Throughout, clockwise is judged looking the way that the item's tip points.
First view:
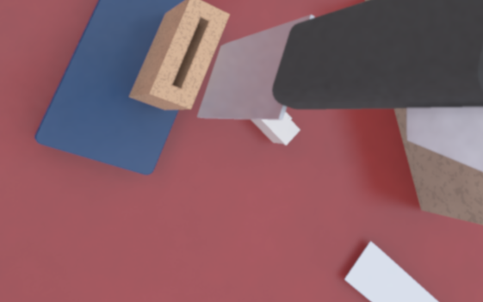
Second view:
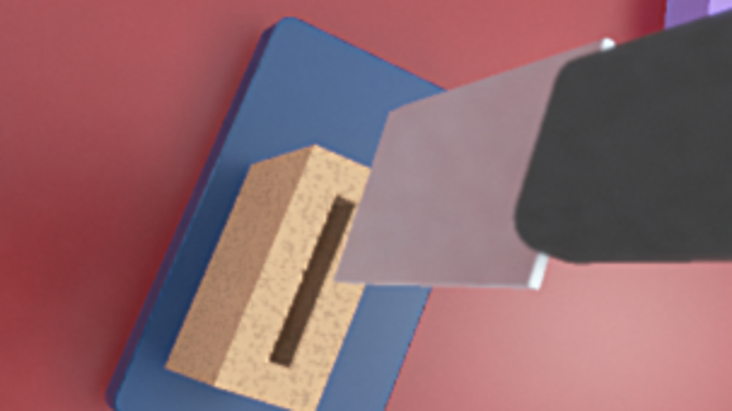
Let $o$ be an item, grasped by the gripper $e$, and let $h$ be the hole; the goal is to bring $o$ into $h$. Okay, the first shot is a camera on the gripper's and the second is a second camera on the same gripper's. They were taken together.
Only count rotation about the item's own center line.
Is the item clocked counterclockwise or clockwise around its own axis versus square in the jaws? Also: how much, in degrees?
18 degrees clockwise
